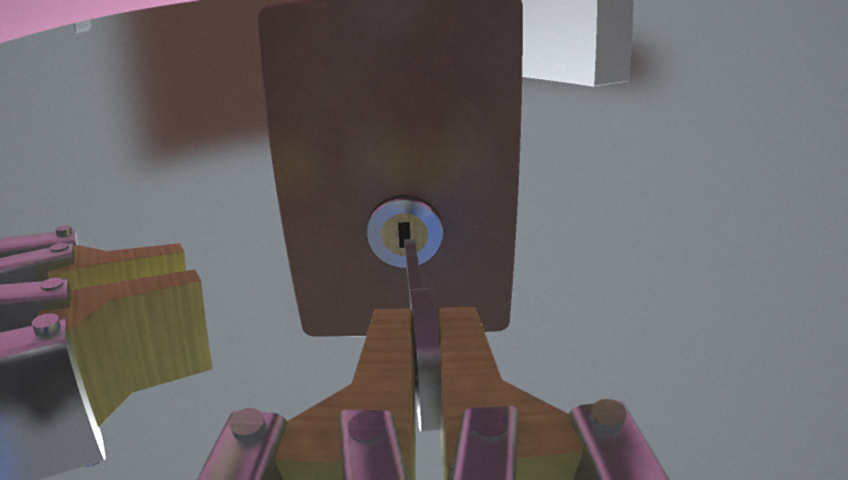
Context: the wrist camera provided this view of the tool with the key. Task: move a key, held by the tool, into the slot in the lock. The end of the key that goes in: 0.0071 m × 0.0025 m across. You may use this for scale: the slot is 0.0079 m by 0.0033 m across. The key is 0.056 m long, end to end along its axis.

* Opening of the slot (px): (404,235)
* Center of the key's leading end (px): (409,243)
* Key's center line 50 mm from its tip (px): (427,382)
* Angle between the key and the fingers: 4°
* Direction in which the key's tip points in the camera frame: [-0.10, -0.47, 0.88]
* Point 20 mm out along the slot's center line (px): (402,271)
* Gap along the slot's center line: 8 mm
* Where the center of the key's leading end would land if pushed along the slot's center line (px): (409,229)
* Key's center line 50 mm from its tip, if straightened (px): (405,377)
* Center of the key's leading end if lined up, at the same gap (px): (403,249)
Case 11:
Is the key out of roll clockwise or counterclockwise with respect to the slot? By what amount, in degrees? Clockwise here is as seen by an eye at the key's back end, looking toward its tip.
Clockwise, 1°
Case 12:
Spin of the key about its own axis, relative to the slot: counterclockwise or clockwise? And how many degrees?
Clockwise, 1°
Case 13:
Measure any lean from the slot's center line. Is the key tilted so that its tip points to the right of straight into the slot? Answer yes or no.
no
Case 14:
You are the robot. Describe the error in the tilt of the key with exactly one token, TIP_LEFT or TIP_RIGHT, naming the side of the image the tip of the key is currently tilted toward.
TIP_LEFT
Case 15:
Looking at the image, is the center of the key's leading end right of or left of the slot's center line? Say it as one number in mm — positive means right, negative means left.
1
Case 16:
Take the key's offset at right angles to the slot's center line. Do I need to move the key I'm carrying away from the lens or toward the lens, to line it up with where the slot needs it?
I need to move it away from the lens.
